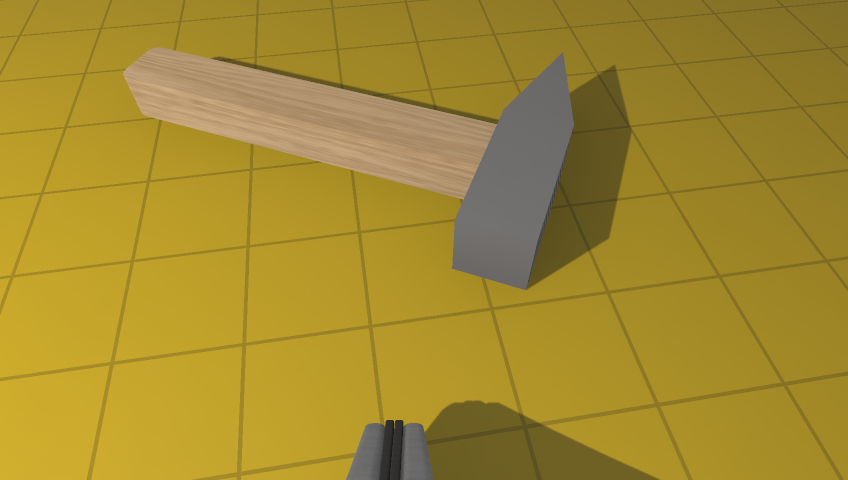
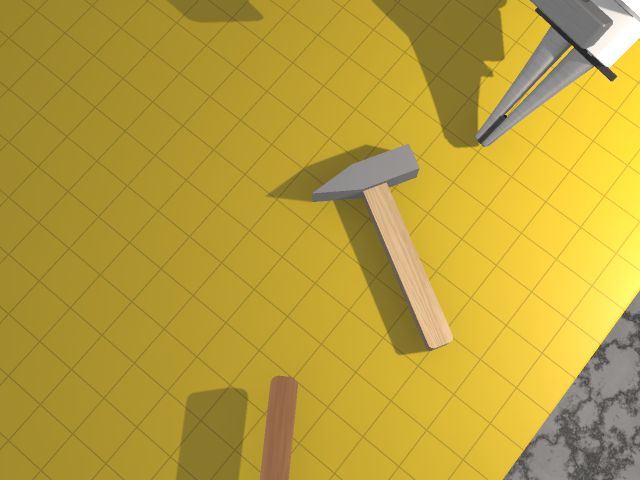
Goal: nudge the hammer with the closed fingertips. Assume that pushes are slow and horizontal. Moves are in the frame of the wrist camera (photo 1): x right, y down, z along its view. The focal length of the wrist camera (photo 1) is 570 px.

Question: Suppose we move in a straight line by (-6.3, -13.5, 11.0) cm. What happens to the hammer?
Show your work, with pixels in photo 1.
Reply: The push goes from (395, 447) to (263, 47).
In photo 1, it goes mostly up.
The center of mass is at (500, 167).
The push's line passes left of the center of mass.
Pushing up, left of the center of mass, turns it clockwise.
Answer: It slides, and turns clockwise by about 25° (seen from above).

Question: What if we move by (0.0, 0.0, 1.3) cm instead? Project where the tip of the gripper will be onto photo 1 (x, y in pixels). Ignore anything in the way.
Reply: (397, 429)
